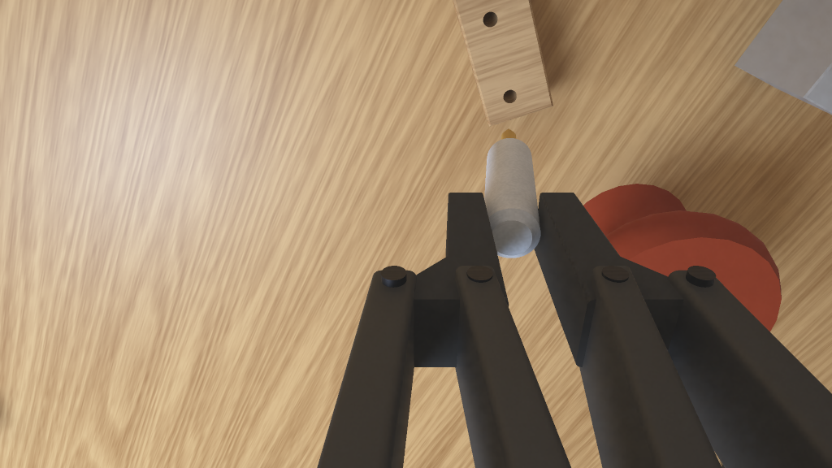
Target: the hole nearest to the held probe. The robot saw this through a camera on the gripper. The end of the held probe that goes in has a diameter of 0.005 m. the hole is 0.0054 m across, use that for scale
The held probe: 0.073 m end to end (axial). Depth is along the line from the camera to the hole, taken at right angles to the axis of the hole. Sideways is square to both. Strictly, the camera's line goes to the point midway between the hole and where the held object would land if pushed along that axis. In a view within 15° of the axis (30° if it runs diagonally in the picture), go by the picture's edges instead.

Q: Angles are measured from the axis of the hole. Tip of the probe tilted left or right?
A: Right

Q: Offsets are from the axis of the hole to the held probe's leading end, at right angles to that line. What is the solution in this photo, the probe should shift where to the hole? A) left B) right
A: B
